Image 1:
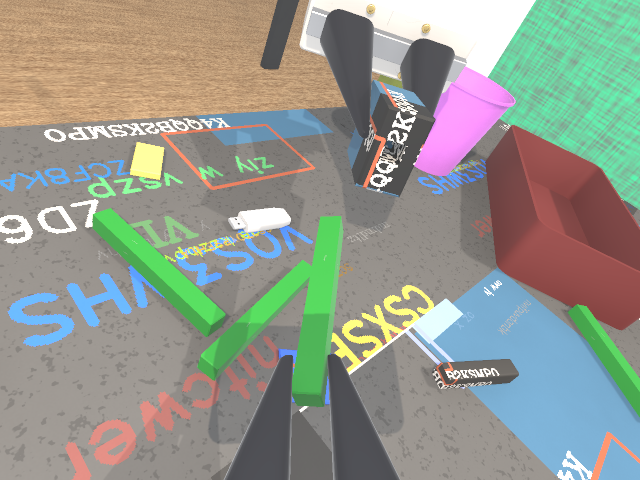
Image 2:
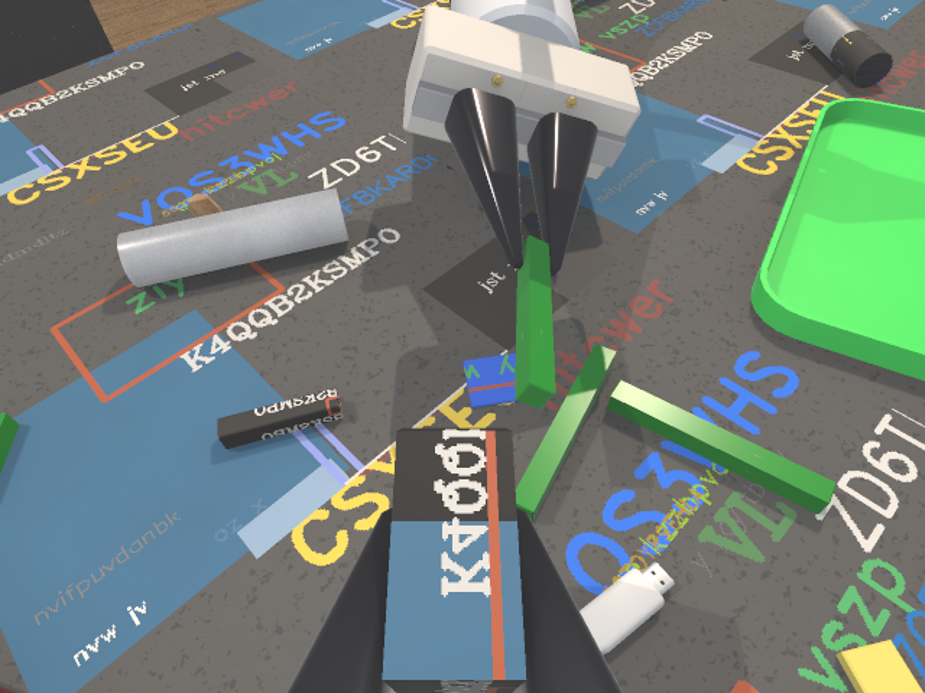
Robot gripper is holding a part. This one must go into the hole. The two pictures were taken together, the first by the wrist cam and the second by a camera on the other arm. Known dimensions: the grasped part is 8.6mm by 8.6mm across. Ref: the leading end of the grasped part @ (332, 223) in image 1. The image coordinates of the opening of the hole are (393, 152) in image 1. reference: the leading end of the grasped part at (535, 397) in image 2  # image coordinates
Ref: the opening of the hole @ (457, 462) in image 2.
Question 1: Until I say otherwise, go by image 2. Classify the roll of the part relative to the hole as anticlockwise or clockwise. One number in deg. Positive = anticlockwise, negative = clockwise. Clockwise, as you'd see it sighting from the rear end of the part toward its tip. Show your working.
Across its tip, its midline runs from (523, 392) to (546, 401)
Matched to the hole, that would run from (521, 396) to (548, 398)
So it's rolled about 25° anticlockwise
Answer: 25

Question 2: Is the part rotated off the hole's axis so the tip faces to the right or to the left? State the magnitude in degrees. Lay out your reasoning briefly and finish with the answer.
Tip at (535, 397)
50 mm back along its center line: (533, 289)
If it were straight, that would be at (524, 266)
The difference has a component of 9.9 px to the right
At about 2.93 px/mm, that's 9.9 / 2.93 = 3.4 mm
Its rear end leans asin(3.4 / 50) = 4° that way, so its tip points to the left
Answer: 4 degrees left

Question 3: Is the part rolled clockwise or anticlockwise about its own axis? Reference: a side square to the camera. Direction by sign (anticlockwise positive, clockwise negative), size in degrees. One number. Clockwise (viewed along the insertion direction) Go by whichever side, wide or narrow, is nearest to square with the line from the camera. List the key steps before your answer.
Across its tip, its midline runs from (523, 392) to (546, 401)
Square to the camera, that would run from (521, 397) to (548, 397)
So it's rolled about 32° anticlockwise
Answer: 32

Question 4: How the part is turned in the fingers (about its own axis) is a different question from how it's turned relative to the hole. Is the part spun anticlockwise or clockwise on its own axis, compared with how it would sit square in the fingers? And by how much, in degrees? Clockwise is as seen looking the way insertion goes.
9 degrees anticlockwise

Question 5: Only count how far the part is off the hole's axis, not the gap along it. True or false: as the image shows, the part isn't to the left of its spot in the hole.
True

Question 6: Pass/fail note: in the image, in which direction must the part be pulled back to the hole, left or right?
Left

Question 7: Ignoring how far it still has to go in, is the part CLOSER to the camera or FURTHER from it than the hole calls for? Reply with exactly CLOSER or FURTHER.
FURTHER

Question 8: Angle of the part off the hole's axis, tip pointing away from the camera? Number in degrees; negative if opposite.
-13
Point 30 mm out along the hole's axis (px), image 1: (406, 182)
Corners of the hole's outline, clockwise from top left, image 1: (387, 140), (407, 146), (398, 164), (379, 159)
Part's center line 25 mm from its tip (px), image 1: (325, 268)
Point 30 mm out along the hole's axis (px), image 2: (457, 351)
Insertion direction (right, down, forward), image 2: [0.00, 0.84, -0.55]
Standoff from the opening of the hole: 30.9 mm
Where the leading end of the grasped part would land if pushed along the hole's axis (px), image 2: (543, 500)
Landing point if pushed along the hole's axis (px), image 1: (328, 189)

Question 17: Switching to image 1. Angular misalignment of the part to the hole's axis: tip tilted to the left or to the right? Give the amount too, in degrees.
11 degrees right

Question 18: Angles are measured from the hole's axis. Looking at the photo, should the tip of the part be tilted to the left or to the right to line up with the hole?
To the left.
